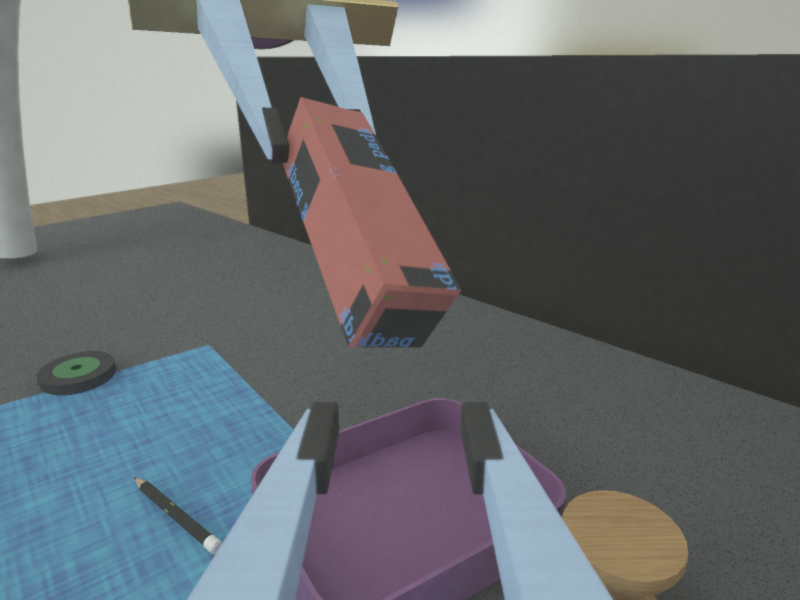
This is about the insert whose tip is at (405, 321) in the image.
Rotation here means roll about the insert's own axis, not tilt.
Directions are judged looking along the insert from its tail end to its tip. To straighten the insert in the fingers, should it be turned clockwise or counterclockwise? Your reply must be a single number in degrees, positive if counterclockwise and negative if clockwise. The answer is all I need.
-14
